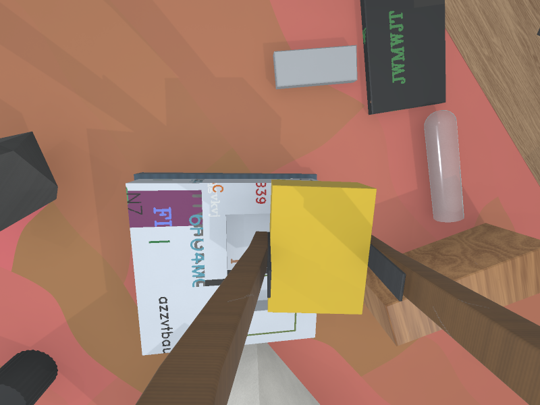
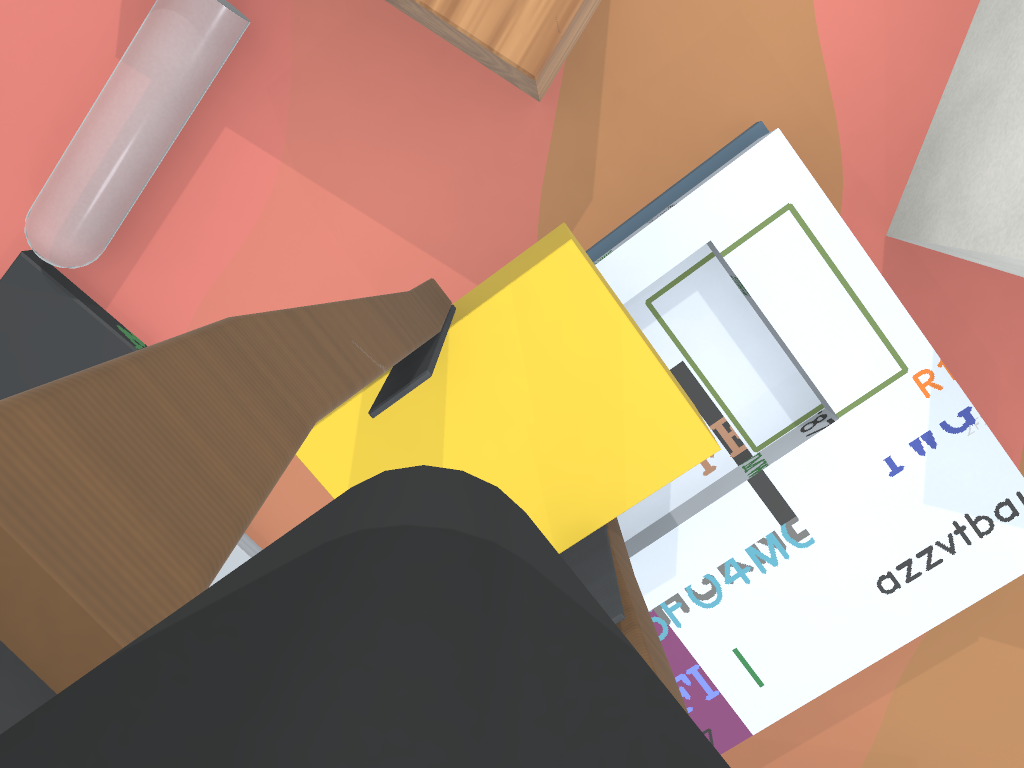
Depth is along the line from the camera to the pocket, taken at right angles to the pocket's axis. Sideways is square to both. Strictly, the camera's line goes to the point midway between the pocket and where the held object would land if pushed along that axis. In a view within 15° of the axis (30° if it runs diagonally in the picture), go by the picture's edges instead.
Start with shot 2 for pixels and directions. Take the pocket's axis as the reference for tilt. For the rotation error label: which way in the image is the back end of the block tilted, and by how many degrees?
Right, 4.7°
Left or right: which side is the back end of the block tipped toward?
Right
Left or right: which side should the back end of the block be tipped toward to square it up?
Left
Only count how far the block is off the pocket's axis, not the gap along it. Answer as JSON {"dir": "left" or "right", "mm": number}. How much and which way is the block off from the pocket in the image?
{"dir": "left", "mm": 29.7}
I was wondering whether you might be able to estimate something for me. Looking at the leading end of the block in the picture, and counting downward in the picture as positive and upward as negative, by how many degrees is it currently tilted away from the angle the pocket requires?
-6.9°
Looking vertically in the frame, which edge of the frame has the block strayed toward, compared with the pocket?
The top edge
